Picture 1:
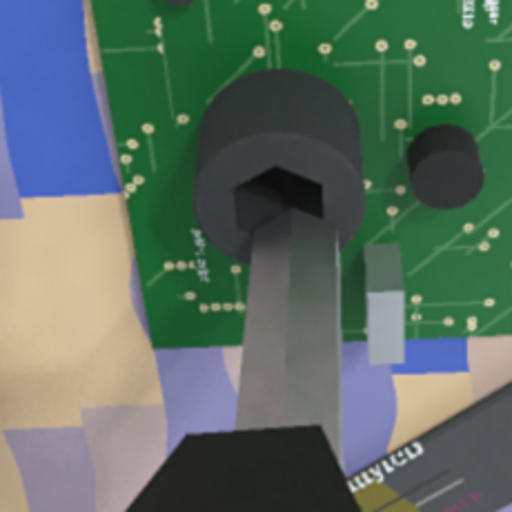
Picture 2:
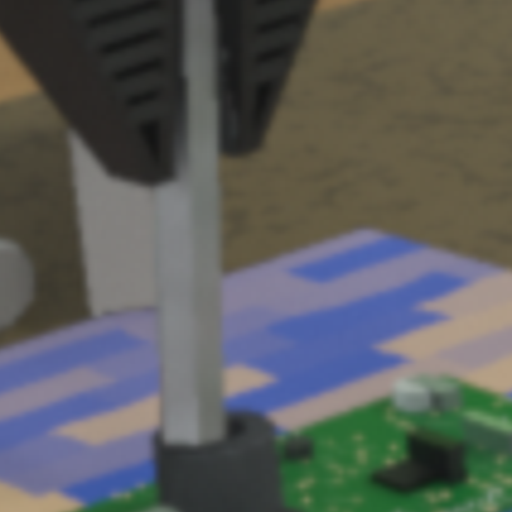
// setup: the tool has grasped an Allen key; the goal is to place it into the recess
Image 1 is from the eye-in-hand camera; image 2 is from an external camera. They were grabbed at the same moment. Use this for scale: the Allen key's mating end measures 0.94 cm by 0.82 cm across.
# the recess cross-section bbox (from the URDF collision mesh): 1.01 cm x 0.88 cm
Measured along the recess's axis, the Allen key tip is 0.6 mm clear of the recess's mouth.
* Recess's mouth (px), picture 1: x=279, y=206
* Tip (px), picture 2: x=193, y=438
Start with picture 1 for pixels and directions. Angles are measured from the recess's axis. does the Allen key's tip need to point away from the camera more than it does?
no
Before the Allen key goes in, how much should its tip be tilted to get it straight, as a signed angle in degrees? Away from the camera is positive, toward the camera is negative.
-6°
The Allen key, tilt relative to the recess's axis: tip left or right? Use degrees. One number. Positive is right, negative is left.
1
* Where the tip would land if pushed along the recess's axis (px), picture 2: x=193, y=442
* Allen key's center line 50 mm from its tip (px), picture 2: x=182, y=77
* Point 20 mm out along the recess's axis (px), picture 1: x=276, y=347
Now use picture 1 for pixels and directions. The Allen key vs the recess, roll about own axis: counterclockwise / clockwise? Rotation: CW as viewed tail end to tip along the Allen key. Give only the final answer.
Counterclockwise
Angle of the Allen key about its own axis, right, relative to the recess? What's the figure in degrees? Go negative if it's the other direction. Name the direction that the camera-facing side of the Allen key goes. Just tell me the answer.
-3
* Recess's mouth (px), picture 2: x=213, y=430
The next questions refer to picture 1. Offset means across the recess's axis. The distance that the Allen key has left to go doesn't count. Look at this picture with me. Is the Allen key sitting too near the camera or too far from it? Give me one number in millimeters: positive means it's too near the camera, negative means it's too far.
-4.3 mm
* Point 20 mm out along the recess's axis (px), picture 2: x=197, y=292
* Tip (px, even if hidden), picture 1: x=297, y=244
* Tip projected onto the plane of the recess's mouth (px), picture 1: x=297, y=241
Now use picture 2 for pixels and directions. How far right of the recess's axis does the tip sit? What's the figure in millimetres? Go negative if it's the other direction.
-2.8
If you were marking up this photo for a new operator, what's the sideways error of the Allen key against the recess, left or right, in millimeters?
Left, 2.8 mm
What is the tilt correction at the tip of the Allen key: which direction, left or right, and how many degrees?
Right, 5°
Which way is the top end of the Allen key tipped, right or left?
It's tipped right.
